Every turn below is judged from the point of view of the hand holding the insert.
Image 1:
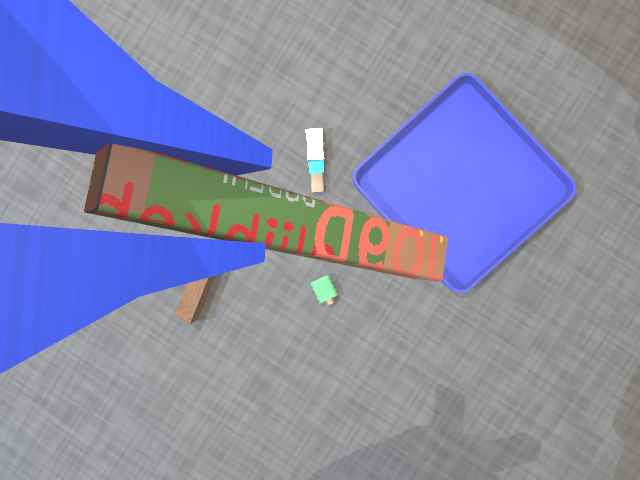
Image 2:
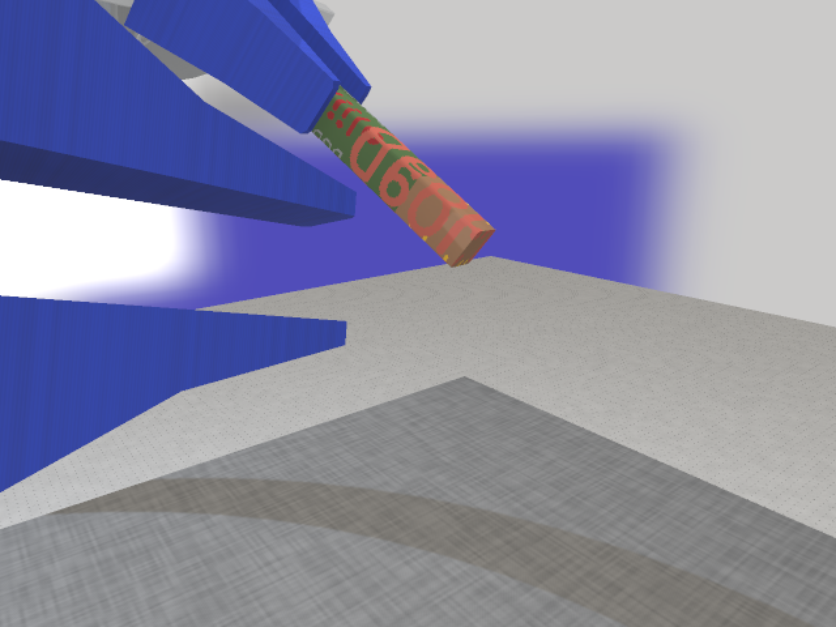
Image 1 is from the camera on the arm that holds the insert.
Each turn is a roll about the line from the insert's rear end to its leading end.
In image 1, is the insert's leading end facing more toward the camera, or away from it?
away
